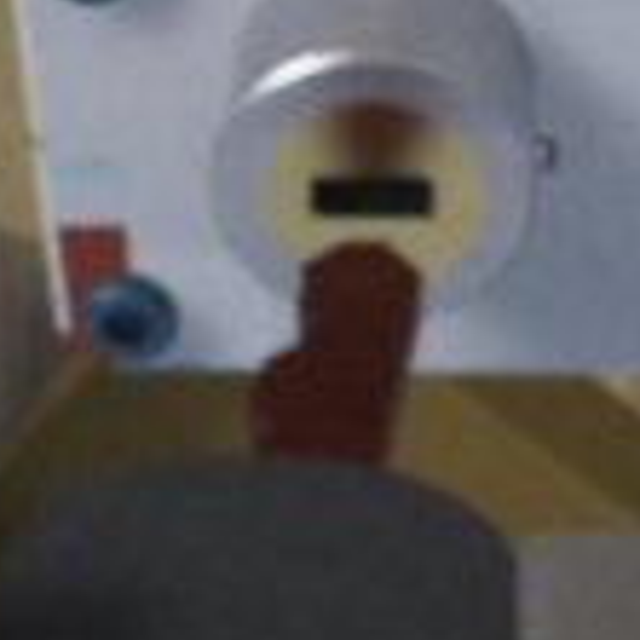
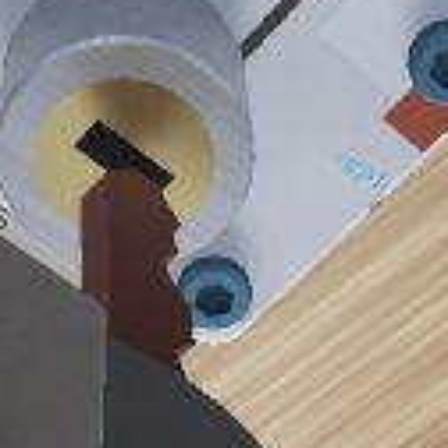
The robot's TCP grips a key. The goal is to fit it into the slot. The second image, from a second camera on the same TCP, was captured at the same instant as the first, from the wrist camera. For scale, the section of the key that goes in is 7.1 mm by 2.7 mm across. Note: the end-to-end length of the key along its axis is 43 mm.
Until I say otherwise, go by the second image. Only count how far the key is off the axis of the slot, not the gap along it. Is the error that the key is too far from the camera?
No
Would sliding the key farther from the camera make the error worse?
No
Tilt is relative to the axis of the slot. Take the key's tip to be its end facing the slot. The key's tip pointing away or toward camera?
toward
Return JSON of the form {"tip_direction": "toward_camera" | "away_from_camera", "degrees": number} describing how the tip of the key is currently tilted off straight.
{"tip_direction": "toward_camera", "degrees": 6}
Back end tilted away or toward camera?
away
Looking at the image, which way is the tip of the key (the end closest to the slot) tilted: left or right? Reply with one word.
left
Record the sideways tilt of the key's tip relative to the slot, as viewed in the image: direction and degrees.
Left, 2°
